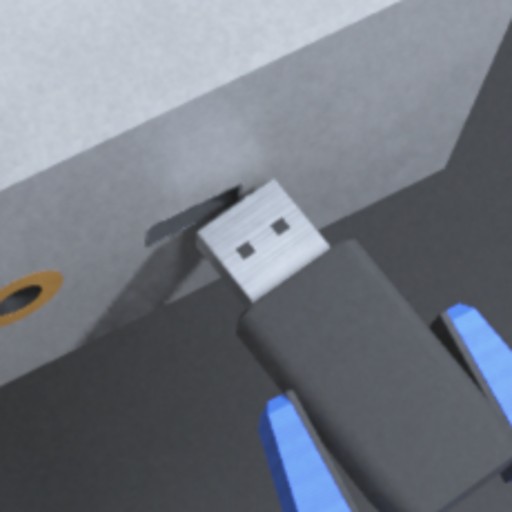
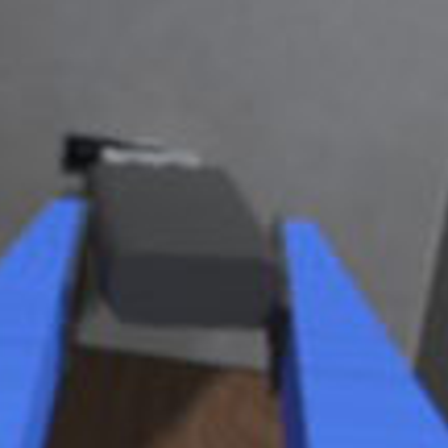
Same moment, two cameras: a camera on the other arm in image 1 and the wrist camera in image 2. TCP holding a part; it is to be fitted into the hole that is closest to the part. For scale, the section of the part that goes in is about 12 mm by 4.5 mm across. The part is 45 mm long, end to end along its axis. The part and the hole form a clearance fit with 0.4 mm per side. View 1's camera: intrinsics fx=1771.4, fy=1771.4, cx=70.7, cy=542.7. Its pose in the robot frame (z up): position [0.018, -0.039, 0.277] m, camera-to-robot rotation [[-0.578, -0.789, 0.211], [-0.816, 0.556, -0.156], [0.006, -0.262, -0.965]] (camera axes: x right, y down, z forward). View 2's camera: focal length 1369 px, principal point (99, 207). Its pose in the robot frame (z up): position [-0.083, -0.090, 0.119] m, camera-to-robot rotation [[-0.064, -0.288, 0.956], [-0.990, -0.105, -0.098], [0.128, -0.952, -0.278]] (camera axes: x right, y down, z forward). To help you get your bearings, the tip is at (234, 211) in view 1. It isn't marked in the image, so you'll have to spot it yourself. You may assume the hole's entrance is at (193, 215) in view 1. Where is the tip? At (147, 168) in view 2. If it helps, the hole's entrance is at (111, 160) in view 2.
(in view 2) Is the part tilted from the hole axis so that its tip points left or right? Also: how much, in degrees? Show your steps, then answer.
Tip at (147, 168)
30 mm back along its center line: (176, 241)
If it were straight, that would be at (137, 236)
The difference has a component of 38.5 px right
At about 9.31 px/mm, that's 38.5 / 9.31 = 4.1 mm
Its tail end leans asin(4.1 / 30) = 8° that way, so its tip points left
So: left, 8°
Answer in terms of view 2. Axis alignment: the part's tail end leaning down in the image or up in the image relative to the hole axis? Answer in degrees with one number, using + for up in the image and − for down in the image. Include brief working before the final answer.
Tip at (147, 168)
30 mm back along its center line: (176, 241)
If it were straight, that would be at (137, 236)
The difference has a component of 5.4 px down in the image
At about 8.9 px/mm, that's 5.4 / 8.9 = 0.6 mm
Its tail end leans asin(0.6 / 30) = 1° that way, so its tip points up in the image
So: -1
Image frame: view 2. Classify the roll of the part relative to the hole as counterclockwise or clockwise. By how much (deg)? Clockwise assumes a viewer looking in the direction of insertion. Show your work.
Across its tip, its midline runs from (100, 166) to (193, 171)
Matched to the hole, that would run from (100, 163) to (193, 173)
So it's rolled about 3° counterclockwise
So: counterclockwise, 3°
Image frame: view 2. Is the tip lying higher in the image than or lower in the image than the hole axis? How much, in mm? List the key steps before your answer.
Tip at (147, 168), hole at (111, 160)
Gap along the axis ≈ 1.9 mm
Pushed straight in, it lands at (147, 165)
Its miss has a component of 4.3 px down in the image
Scale that way ≈ 7.48 px/mm
Offset = 4.3 / 7.48 = 0.6 mm
So: lower, 0.6 mm
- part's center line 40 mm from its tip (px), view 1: (435, 460)
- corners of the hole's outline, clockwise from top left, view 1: (149, 228), (240, 184), (236, 203), (147, 246)
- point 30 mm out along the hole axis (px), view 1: (313, 417)
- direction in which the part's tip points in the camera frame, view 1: [-0.58, -0.78, 0.21]
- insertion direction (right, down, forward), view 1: [-0.47, -0.85, 0.23]
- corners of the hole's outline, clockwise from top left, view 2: (65, 133), (162, 147), (157, 186), (60, 172)
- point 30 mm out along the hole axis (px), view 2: (95, 225)
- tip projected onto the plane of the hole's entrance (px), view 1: (226, 199)
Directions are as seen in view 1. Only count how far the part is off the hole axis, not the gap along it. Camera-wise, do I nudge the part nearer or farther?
nearer
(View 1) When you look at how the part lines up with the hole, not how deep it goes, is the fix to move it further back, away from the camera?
No
